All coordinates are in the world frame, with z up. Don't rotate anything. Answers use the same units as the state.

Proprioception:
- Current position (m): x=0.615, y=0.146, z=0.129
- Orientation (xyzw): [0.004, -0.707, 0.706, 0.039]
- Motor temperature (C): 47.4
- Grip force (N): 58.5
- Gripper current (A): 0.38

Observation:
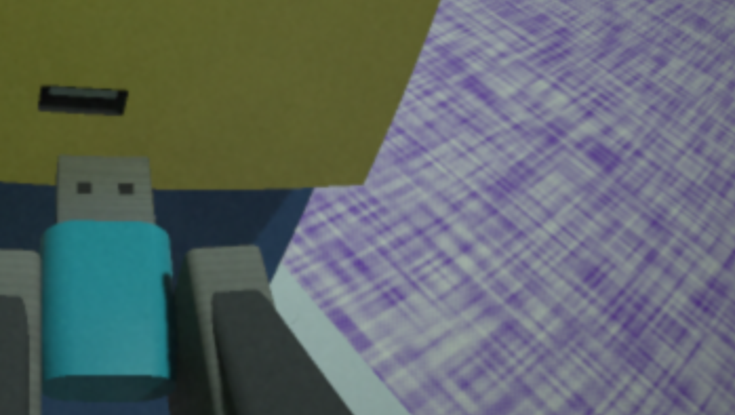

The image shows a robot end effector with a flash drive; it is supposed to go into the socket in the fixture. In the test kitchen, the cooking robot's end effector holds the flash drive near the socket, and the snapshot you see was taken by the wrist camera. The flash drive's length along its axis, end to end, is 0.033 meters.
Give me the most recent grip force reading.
58.5 N

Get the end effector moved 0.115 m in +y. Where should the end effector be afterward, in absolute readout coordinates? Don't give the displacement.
x=0.615, y=0.261, z=0.129
